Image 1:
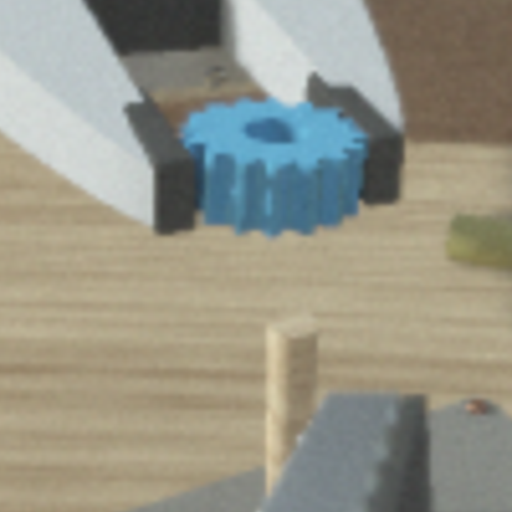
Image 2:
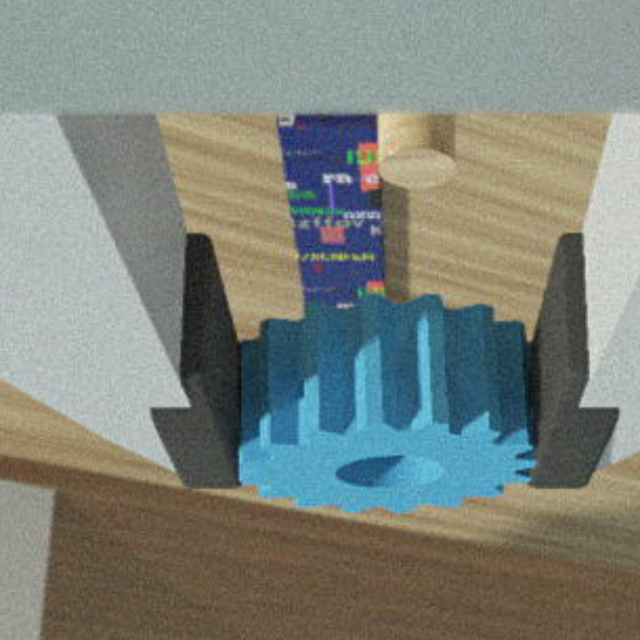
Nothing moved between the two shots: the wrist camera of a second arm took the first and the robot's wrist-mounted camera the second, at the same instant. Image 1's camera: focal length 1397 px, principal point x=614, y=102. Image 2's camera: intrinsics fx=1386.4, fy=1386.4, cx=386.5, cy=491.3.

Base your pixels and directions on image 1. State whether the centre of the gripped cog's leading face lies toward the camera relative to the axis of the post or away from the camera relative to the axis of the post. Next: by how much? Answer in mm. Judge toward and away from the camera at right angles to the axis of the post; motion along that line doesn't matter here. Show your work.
Image 1: leading end at x=271, y=198, post at x=294, y=324
Image 2: leading end at x=385, y=354, post at x=417, y=168
Let g be the gap along the axis, d the offset away from image 1's camera, and s the offset to the right in image 1
s ≈ -4.5 mm
In image 1 it looks 21.3 mm out along the axis: 0.86 g + 0.51 d + 0.01 s = 21.3
In image 2 it looks 18.4 mm out along the axis: 0.87 g - 0.46 d + 0.17 s = 18.4
Solving: g = 23.3 mm, d = 2.5 mm
=> Away, 2.5 mm
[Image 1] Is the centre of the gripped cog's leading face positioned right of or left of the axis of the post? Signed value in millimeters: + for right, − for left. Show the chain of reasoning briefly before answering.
Leading end at x=271, y=198, post at x=294, y=324
Gap along the axis ≈ 23.4 mm
Pushed straight on, it lands at x=268, y=317
Its miss has a component of 26.2 px left
Scale that way ≈ 5.78 px/mm
Offset = 26.2 / 5.78 = 4.5 mm
=> -4.5
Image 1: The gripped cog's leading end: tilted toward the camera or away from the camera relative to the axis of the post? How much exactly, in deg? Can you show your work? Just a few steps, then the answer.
If it were straight, the gripped cog would be seen about 64° from end-on
It's seen about 65° from end-on
Its tail end leans 65 - 64 = 1° away from the camera, so its leading end points toward the camera
=> Toward, 1°
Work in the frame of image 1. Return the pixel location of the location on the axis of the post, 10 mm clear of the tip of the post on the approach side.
x=296, y=274
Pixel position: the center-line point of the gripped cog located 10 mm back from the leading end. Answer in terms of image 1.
x=275, y=145
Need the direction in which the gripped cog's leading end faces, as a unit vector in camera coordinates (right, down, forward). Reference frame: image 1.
[-0.14, 0.93, 0.34]
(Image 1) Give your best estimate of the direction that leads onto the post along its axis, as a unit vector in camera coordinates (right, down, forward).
[-0.11, 0.93, 0.36]
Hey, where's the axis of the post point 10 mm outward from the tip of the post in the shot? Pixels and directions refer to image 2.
x=417, y=252
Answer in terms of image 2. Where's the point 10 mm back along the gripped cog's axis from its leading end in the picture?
x=389, y=447
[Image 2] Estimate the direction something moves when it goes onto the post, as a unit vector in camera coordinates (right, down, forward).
[0.00, -0.96, 0.28]
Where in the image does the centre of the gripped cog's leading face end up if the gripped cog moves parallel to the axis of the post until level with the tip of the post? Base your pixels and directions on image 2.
x=385, y=150
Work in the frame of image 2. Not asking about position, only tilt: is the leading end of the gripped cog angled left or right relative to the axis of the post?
Left
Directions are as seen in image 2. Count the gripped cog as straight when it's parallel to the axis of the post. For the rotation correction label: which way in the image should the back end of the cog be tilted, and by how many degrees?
Left, 2°
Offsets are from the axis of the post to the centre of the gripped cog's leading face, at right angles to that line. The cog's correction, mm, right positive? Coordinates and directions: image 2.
3.4 mm
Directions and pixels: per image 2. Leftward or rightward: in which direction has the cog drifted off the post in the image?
Leftward
